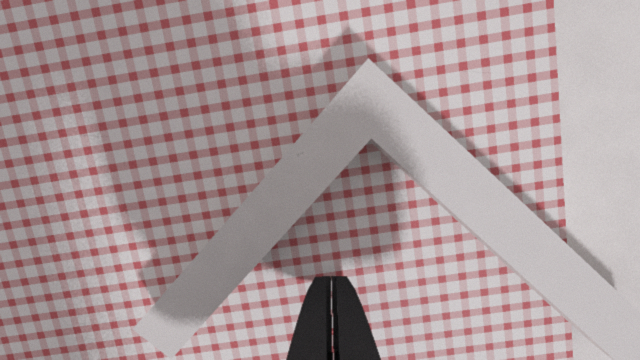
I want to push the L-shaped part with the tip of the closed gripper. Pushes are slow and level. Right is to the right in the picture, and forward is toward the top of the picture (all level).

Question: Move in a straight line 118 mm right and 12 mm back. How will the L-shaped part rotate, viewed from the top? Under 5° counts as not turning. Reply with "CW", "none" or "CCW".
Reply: CCW

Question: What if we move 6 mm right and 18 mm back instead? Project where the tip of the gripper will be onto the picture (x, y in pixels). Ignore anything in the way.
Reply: [344, 323]

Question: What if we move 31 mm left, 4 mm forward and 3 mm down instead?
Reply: [257, 269]

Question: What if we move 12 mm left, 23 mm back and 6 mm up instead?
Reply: [301, 343]

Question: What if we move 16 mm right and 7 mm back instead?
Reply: [370, 299]
